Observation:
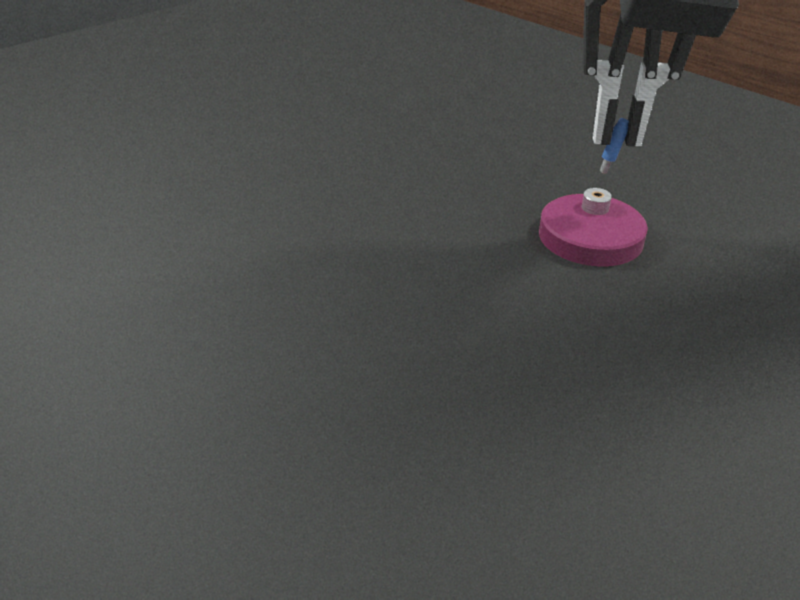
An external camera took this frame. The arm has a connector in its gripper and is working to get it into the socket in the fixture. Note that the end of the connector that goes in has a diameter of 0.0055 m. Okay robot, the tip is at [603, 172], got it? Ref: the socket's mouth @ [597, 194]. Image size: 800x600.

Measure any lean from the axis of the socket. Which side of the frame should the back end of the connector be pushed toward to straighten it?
Left
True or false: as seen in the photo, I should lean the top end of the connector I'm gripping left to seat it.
True
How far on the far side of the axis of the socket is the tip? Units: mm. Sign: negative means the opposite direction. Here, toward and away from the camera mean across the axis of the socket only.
-4.7
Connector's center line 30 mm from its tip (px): [618, 133]
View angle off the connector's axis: 65.7 deg
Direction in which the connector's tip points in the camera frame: [-0.20, 0.78, 0.60]
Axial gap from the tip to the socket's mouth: 20.6 mm
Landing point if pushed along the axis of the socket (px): [598, 197]
